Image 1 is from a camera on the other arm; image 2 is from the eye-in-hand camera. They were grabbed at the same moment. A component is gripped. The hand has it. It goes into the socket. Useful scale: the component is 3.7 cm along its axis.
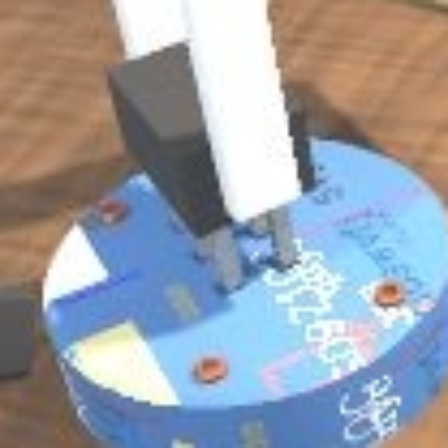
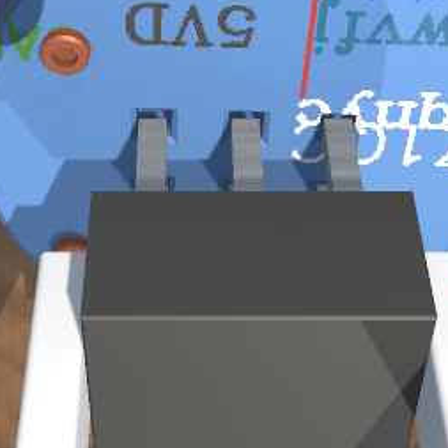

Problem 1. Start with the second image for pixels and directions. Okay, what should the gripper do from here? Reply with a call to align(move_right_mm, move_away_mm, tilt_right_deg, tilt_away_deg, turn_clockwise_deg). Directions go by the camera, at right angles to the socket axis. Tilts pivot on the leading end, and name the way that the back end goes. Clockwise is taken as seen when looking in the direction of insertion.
align(-0.1, 0.1, 0, 0, 2)

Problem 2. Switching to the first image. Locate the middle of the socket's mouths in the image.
(233, 240)

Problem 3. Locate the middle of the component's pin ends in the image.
(234, 239)

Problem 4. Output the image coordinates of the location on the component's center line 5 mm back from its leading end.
(229, 220)

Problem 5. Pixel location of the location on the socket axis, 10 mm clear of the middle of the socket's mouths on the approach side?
(224, 201)

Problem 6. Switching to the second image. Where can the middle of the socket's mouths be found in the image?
(242, 162)

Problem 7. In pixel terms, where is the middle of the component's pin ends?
(243, 162)

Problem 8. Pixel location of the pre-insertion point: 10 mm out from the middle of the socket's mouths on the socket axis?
(245, 215)

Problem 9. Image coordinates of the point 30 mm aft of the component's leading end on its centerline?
(252, 339)

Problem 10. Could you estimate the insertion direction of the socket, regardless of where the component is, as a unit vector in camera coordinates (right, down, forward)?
[0.00, -0.68, 0.73]

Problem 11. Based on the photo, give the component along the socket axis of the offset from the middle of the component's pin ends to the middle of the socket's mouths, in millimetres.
0.2 mm

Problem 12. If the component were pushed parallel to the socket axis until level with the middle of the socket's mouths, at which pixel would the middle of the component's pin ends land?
(243, 161)

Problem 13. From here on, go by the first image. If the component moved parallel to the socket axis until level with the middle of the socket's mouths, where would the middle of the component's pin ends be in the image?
(234, 240)
